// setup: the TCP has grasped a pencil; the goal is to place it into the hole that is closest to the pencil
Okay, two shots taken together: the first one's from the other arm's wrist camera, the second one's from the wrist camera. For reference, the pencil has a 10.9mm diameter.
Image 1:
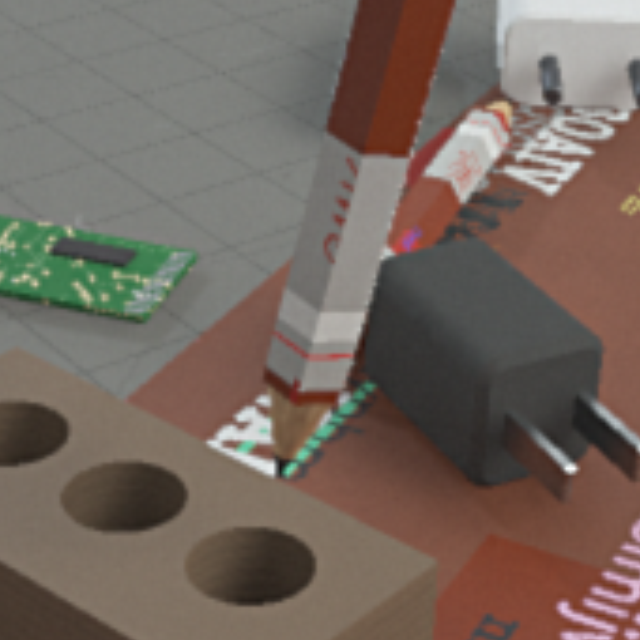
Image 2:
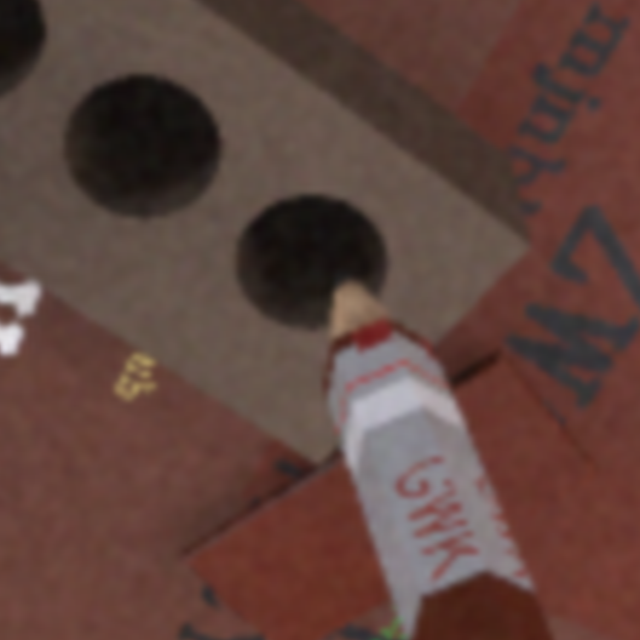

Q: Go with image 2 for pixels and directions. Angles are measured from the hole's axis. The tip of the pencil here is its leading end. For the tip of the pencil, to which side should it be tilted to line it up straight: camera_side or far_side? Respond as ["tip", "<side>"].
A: ["tip", "far_side"]
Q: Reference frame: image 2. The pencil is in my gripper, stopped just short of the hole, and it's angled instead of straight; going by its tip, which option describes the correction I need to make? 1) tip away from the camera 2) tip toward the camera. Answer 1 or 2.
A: 1
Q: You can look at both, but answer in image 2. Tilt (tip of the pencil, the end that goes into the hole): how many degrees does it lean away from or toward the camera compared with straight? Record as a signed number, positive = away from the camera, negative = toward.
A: -7°
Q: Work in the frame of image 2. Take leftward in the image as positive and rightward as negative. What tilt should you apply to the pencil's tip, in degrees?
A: -12°
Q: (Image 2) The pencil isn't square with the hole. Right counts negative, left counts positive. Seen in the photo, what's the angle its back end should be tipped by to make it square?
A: 12°
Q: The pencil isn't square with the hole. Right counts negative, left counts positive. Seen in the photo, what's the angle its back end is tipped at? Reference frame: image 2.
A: -12°
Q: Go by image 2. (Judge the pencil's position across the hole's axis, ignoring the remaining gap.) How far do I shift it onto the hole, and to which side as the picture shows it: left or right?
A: 3.2 mm to the left
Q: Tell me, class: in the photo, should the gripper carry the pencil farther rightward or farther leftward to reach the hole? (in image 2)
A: It should carry it farther leftward.
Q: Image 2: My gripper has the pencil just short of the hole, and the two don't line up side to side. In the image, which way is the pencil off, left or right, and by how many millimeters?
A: Right, 3.2 mm
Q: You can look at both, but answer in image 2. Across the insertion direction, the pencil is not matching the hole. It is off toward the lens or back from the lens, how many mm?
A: Toward the lens, 4.4 mm.
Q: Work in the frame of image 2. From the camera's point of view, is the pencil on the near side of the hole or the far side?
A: The near side.
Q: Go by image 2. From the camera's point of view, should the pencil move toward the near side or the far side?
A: Toward the far side.
